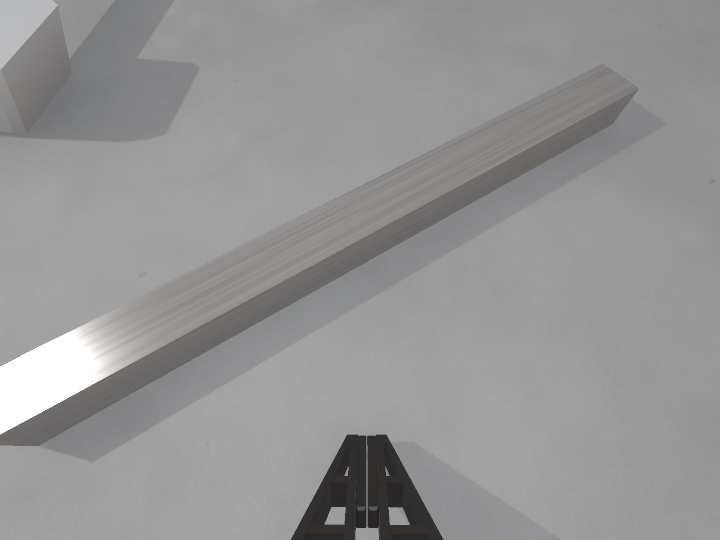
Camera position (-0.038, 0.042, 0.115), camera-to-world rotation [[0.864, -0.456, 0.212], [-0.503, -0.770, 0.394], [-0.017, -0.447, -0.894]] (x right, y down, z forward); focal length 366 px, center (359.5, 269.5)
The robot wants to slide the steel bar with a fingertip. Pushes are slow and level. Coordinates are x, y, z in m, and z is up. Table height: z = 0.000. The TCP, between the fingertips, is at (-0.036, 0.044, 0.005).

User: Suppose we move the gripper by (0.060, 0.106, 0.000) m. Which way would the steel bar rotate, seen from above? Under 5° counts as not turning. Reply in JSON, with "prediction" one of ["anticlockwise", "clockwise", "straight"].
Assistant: {"prediction": "clockwise"}

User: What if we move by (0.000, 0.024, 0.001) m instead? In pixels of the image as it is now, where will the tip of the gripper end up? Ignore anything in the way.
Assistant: (327, 364)
